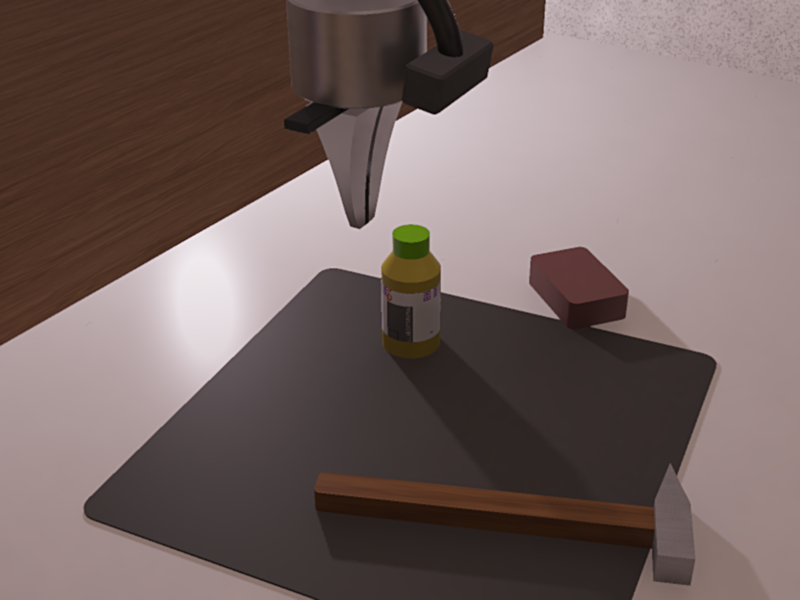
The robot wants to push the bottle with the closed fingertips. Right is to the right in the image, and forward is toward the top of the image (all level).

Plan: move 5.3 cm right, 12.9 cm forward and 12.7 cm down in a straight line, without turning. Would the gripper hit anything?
Yes
